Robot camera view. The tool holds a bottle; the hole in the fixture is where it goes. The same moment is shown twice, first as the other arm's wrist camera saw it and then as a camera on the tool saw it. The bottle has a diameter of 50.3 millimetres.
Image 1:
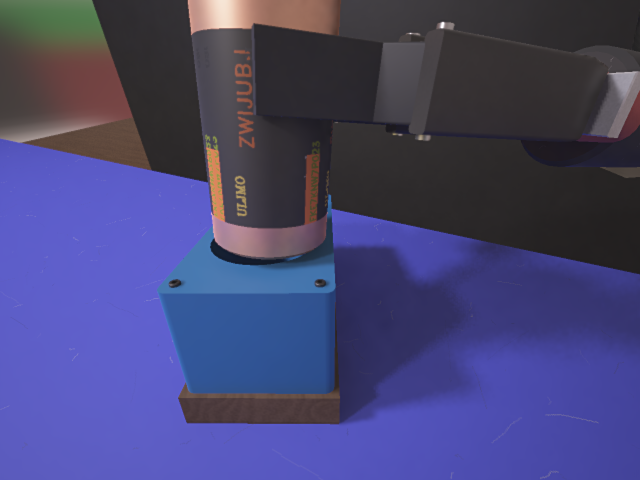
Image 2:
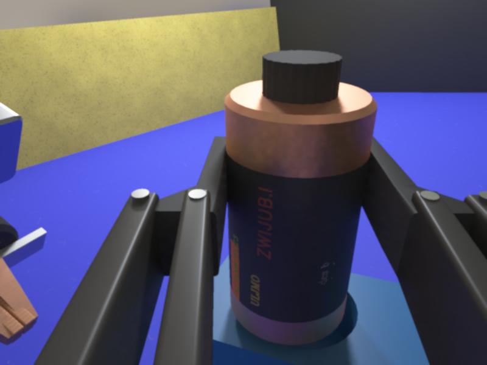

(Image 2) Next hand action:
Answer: Tilt the bottle's tail end 4° away from the viewer, pivoting on its leading end. Move the bottle 0.0058 m to the right and 0.0028 m away from the viewer. Then guide it straight in.
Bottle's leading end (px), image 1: (271, 236)
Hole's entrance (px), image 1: (265, 238)
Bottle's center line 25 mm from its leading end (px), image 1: (270, 182)
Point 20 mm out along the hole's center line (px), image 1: (261, 198)
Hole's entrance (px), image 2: (299, 304)
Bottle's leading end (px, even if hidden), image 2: (286, 300)
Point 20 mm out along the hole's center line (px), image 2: (301, 268)
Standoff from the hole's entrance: 0.0036 m
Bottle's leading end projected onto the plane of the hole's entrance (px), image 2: (286, 307)
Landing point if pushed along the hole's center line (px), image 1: (272, 243)
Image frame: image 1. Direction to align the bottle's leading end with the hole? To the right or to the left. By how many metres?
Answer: 0.0028 m left
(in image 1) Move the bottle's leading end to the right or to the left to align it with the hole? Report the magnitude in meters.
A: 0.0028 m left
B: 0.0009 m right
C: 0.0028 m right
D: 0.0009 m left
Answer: A
